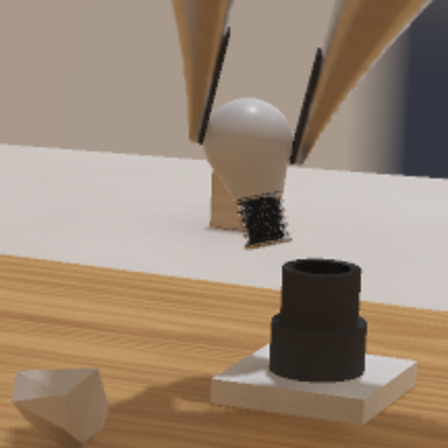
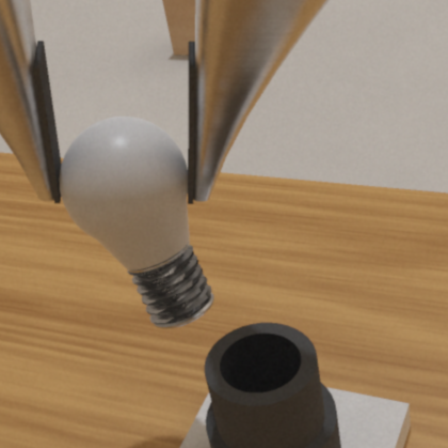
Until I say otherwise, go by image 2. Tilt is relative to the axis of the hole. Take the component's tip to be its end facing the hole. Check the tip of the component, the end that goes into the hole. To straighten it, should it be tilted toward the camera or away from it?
Away from it
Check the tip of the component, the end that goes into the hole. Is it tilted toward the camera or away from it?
Toward the camera
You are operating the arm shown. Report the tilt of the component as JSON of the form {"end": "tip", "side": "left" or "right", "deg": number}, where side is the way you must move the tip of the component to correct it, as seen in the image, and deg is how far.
{"end": "tip", "side": "left", "deg": 11}
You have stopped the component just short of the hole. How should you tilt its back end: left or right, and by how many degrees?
Right, 11°
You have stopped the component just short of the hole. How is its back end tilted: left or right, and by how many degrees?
Left, 11°
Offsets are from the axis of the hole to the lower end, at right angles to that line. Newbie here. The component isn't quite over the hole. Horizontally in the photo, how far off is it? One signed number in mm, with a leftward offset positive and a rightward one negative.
+11 mm
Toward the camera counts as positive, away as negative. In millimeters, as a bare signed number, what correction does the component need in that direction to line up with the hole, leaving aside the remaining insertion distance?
14
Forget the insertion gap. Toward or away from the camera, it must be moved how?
Toward the camera
